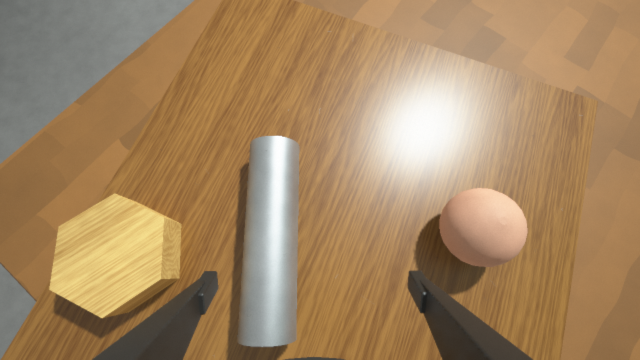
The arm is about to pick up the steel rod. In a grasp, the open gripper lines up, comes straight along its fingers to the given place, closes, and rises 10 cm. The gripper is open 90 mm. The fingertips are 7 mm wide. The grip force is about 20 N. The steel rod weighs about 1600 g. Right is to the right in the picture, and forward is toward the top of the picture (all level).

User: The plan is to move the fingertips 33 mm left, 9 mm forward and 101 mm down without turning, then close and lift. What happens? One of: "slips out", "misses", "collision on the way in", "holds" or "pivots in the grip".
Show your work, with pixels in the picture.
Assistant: Open fingertips: (215, 265) and (329, 264)
Their height above the table: 13 mm
Way in: clear.
The fingers overlap it by 35 mm from their tips.
Width at the pads: 41 mm
Once gripped, the pads press on it head-on.
Weight: about 1600 g
Center of mass: (271, 234)
That's more twist than the pads can resist.
Answer: pivots in the grip
